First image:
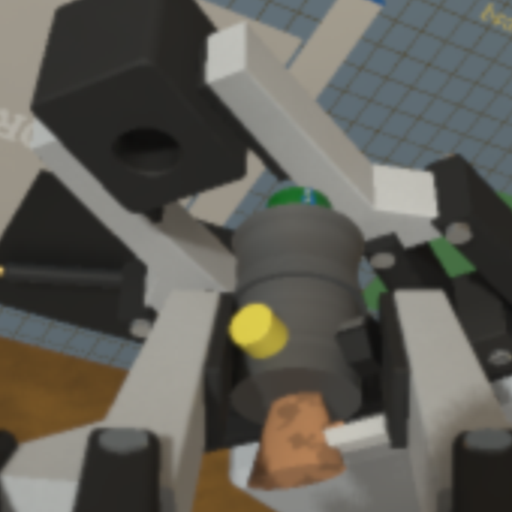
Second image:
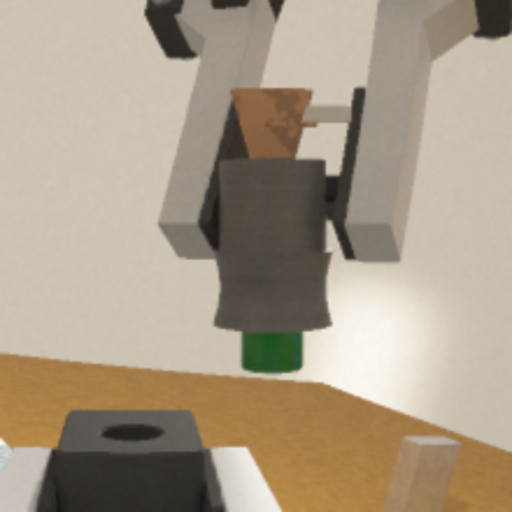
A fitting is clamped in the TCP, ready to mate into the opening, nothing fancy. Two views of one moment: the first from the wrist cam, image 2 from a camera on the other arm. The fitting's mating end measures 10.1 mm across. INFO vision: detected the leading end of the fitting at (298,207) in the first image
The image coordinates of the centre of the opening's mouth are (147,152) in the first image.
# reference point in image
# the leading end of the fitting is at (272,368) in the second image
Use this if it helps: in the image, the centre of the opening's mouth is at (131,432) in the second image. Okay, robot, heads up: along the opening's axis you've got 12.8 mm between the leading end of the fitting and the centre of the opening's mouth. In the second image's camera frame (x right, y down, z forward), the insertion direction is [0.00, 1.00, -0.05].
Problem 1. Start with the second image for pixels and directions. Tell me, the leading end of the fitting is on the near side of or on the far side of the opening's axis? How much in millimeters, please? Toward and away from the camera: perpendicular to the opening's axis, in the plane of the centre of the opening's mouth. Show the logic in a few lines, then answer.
The second image: leading end at (272,368), opening at (131,432)
The first image: leading end at (298,207), opening at (147,152)
Let g be the gap along the axis, d the offset away from the second image's camera, and s the offset to the right in the second image
s ≈ 23.1 mm
In the second image it looks 10.0 mm out along the axis: 0.97 g + 0.26 d - 0.02 s = 10.0
In the first image it looks 5.1 mm out along the axis: 0.75 g - 0.55 d - 0.37 s = 5.1
Solving: g = 12.8 mm, d = -7.4 mm
Answer: 7.4 mm to the near side
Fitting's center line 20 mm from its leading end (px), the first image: (297,317)
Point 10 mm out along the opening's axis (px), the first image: (141,200)
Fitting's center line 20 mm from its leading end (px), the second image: (273,244)
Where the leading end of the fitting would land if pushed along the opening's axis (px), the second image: (270,444)
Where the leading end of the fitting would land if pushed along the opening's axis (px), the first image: (299,144)
